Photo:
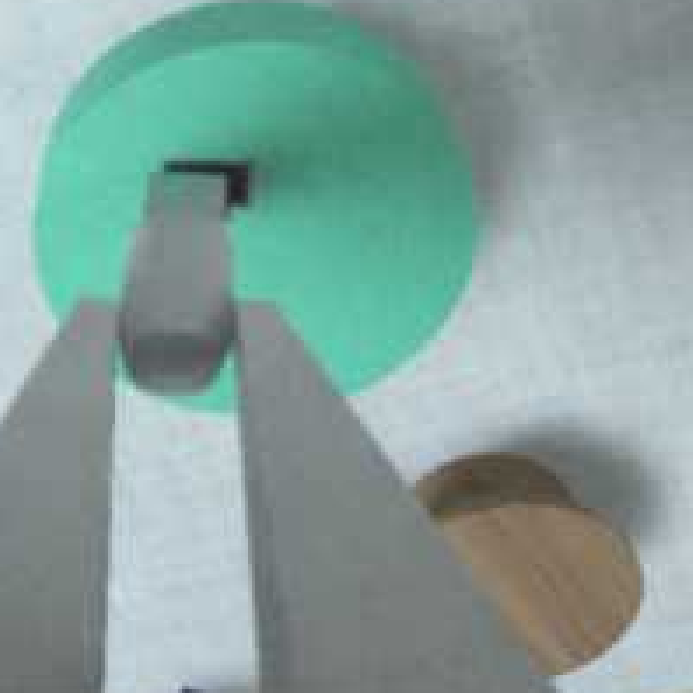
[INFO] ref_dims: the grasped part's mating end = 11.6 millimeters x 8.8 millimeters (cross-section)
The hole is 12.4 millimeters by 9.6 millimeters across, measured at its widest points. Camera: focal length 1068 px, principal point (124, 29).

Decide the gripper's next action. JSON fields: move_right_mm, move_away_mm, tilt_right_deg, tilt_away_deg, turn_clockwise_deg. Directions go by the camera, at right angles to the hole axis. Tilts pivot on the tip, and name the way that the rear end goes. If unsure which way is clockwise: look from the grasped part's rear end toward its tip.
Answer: {"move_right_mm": 3.4, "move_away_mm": 0.1, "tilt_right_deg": 4, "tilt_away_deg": 1, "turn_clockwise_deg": -2}
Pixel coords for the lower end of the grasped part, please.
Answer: (186, 191)
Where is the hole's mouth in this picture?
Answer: (208, 184)
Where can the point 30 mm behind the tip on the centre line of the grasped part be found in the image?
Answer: (176, 315)
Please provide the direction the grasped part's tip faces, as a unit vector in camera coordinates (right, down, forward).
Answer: [0.10, -0.39, 0.91]
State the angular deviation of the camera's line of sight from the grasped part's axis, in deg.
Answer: 32°
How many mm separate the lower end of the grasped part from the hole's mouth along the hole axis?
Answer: 2 mm
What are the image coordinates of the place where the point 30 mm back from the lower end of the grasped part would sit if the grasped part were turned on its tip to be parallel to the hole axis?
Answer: (194, 316)
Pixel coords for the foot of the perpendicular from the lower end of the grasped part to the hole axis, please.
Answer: (209, 190)
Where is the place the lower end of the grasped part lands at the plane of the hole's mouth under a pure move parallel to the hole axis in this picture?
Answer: (186, 185)
